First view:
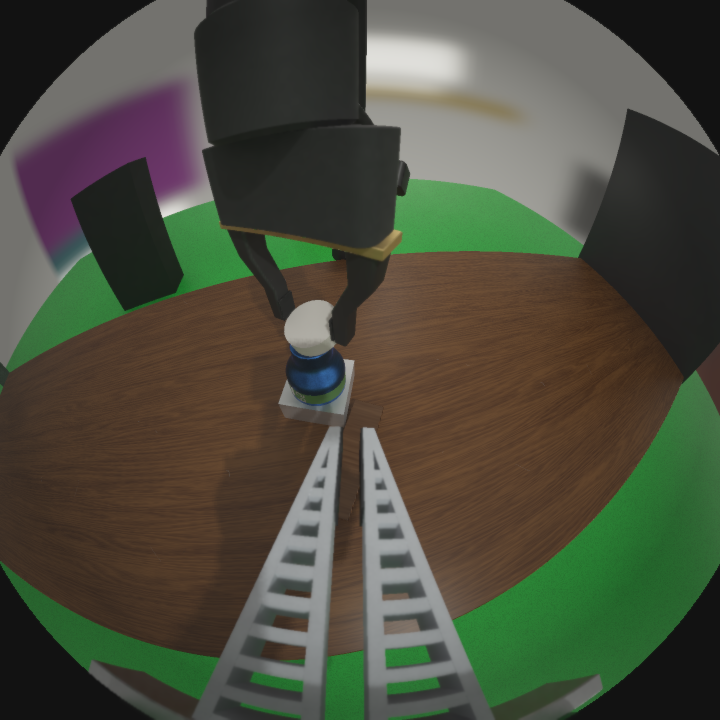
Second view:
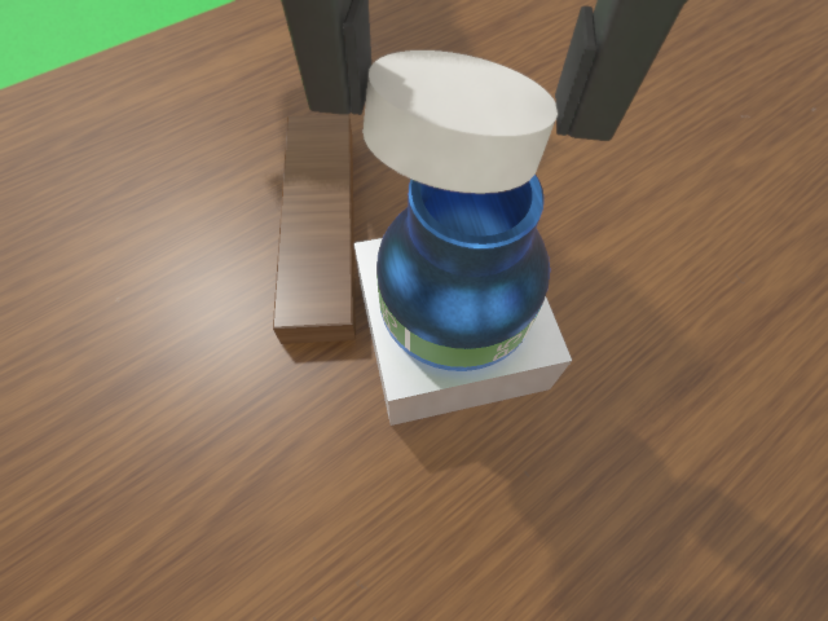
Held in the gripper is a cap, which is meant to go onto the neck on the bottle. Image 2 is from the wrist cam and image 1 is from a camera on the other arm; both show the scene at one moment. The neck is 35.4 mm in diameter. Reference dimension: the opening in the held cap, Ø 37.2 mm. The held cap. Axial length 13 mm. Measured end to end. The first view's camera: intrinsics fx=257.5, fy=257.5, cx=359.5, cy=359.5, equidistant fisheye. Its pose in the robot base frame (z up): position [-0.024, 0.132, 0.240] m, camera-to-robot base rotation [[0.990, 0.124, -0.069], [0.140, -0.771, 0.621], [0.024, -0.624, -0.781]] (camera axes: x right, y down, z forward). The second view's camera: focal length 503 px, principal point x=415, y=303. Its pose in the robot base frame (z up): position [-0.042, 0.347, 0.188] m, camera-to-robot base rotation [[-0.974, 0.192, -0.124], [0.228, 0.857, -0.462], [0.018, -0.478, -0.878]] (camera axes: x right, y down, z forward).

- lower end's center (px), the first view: x=316, y=332
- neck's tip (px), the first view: x=310, y=341
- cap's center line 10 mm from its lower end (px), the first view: x=311, y=324
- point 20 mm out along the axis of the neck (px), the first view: x=307, y=323
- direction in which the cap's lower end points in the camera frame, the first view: [0.21, 0.44, 0.87]
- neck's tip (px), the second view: x=476, y=190
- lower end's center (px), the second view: x=451, y=143
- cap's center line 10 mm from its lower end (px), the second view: x=461, y=101
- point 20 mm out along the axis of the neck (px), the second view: x=487, y=130
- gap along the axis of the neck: 15.0 mm
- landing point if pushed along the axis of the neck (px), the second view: x=446, y=187
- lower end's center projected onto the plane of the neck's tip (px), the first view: x=318, y=345

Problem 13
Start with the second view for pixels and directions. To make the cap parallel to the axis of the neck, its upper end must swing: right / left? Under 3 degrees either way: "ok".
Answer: left

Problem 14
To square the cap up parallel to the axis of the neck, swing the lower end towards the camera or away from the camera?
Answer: away

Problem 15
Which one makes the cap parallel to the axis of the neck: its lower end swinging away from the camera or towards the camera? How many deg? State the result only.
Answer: 17.2 degrees away

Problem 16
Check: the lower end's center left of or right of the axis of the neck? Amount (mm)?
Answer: 7.7 mm left

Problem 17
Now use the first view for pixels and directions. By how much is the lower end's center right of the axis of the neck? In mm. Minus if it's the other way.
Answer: 5.7

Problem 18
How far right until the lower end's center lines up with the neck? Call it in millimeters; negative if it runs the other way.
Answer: -5.7

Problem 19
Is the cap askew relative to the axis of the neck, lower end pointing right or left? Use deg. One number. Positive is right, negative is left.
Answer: 16.1

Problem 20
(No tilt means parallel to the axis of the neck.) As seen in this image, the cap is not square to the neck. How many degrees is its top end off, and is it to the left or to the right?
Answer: 16.1 degrees, to the left
